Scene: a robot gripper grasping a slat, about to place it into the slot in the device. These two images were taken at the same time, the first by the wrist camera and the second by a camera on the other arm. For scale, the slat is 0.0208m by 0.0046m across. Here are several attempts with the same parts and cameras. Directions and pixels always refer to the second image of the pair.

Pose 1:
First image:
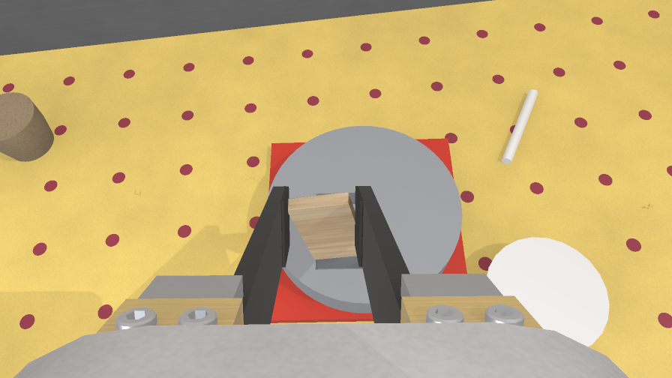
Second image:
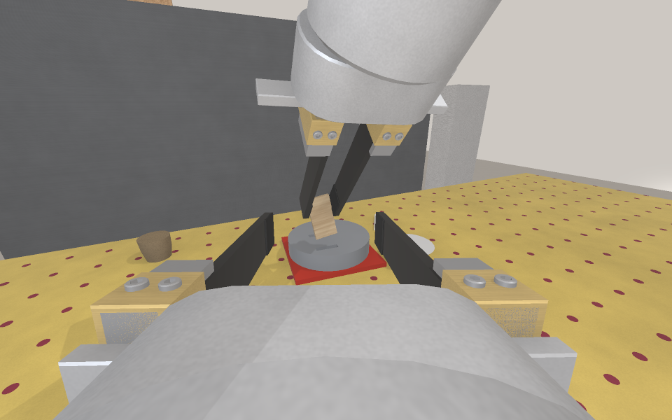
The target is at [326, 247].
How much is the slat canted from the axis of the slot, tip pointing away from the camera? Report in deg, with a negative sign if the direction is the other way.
-3.0
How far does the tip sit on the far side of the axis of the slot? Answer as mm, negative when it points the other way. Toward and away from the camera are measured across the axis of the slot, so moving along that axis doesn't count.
-0.2
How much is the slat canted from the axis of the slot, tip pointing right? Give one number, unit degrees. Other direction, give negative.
+11.0
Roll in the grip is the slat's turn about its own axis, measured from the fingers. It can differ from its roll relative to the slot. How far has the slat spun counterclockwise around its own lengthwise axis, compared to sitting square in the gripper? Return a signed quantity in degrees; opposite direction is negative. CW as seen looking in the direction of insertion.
-1.0
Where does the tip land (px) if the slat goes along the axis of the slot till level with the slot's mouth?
[326, 247]
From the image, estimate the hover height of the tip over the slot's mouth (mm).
12.9 mm

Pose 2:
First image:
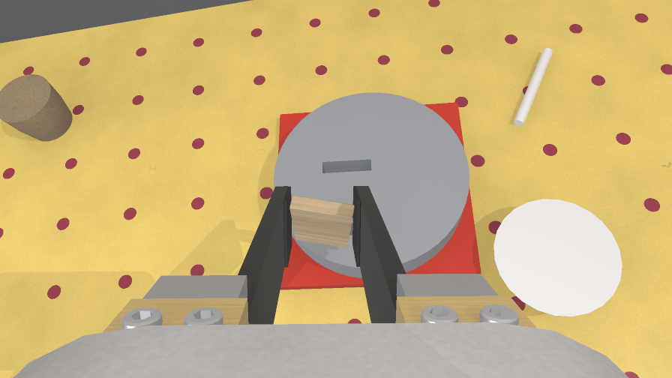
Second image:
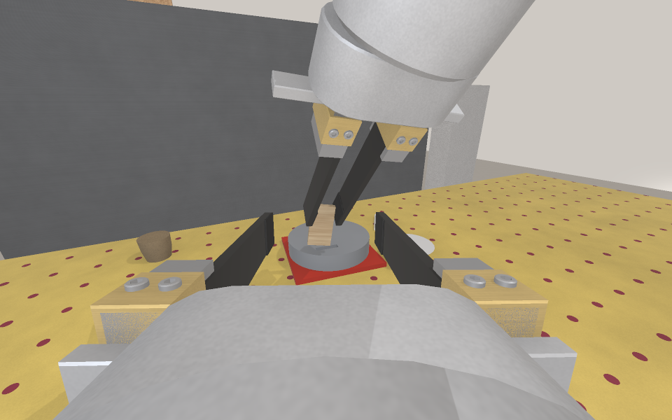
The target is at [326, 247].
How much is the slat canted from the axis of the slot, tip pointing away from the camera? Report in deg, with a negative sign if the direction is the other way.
+1.4
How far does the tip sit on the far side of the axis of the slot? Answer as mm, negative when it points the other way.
-9.1
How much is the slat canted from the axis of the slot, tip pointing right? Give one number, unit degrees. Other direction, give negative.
-8.1
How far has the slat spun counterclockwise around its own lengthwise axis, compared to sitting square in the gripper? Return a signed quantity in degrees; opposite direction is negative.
-9.8
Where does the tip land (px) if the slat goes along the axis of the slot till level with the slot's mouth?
[319, 252]
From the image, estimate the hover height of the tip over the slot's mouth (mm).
8.8 mm

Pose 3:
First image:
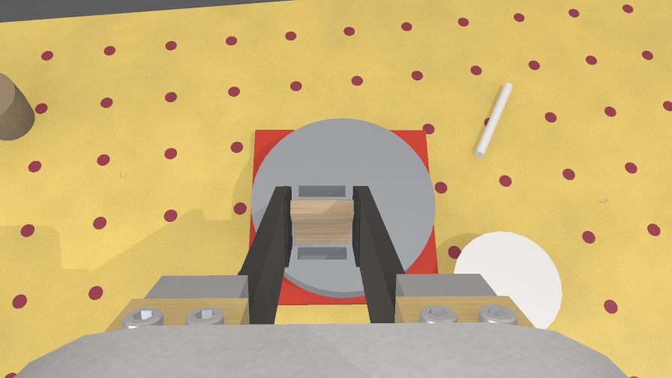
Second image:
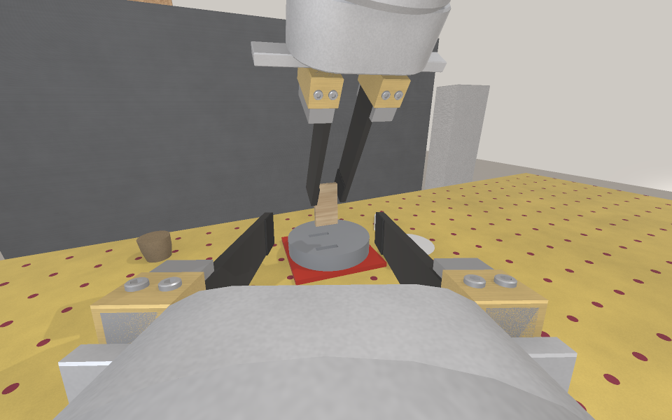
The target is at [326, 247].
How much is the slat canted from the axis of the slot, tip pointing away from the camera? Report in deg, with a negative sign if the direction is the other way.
0.0
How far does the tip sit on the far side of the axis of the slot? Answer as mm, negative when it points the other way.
0.0
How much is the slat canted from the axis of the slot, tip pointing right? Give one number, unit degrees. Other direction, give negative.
0.0
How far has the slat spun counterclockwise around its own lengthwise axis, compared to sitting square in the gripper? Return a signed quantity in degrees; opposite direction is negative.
0.0
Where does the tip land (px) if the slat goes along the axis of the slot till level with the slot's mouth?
[326, 247]
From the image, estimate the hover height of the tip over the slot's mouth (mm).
24.5 mm
